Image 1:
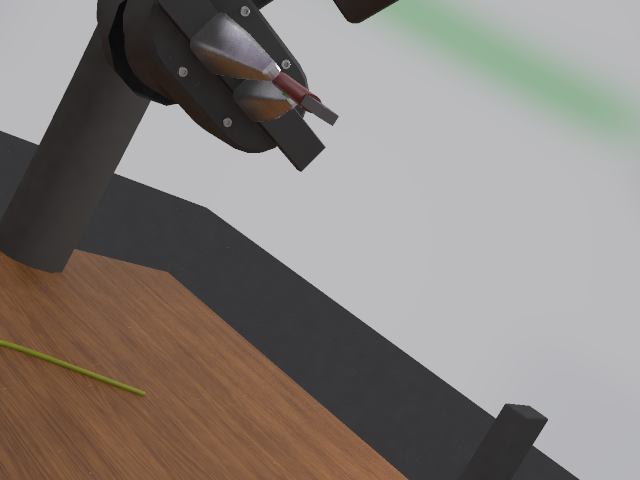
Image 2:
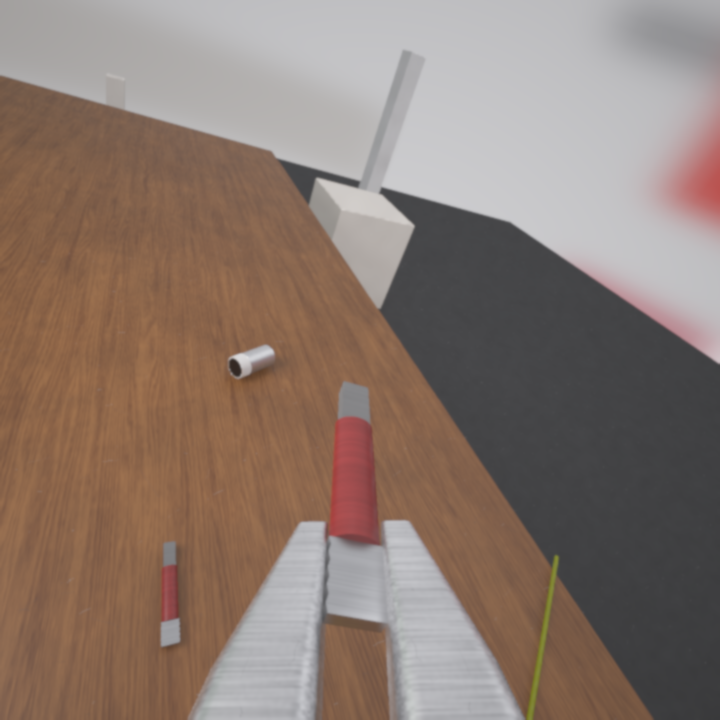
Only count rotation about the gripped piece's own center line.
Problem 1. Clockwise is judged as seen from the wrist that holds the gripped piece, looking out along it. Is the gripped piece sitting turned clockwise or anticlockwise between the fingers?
clockwise

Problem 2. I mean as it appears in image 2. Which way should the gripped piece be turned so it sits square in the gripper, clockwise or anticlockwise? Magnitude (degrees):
anticlockwise, 18.7°

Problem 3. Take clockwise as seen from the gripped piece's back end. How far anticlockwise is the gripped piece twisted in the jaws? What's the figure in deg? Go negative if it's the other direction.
-18.7
